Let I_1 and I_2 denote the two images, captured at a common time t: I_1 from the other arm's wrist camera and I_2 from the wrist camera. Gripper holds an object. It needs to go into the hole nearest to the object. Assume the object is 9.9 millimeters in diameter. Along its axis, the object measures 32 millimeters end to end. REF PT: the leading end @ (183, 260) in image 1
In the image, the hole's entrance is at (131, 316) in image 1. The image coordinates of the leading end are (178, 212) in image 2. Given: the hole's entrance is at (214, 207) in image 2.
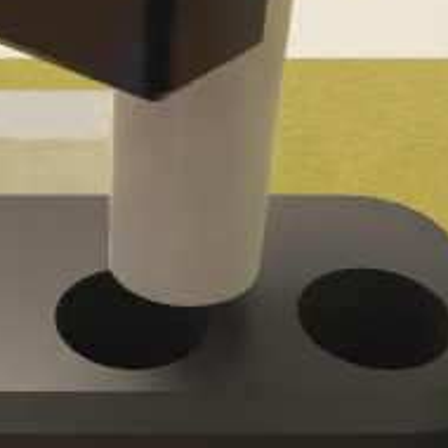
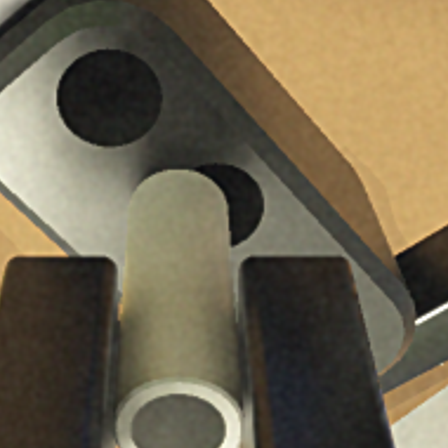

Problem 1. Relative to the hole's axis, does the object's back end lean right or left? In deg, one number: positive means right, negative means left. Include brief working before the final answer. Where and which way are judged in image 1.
Leading end at (183, 260)
10 mm back along its center line: (193, 124)
If it were straight, that would be at (193, 129)
The difference has a component of 0.7 px right
At about 16.68 px/mm, that's 0.7 / 16.68 = 0.0 mm
Its back end leans asin(0.0 / 10) = 0° that way
=> 0
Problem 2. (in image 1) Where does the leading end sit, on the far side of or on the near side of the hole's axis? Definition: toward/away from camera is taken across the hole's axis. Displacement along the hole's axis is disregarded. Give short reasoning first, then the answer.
Image 1: leading end at (183, 260), hole at (131, 316)
Image 2: leading end at (178, 212), hole at (214, 207)
Let g be the gap along the axis, d the offset away from image 1's camera, and s the offset to the right in image 1
s ≈ 3.2 mm
In image 1 it looks 3.8 mm out along the axis: 0.75 g + 0.66 d - 0.02 s = 3.8
In image 2 it looks -3.7 mm across the axis (right is positive): -0.89 d - 0.45 s = -3.7
Solving: g = 2.9 mm, d = 2.5 mm
=> far side
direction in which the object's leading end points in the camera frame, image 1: [-0.01, 0.79, 0.61]
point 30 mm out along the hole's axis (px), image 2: (244, 391)
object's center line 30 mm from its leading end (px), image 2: (178, 414)
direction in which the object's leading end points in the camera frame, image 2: [-0.01, -0.53, 0.85]
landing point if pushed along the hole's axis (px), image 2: (176, 199)
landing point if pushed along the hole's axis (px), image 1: (181, 294)
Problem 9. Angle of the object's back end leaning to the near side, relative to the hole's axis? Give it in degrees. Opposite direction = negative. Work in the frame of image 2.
-1
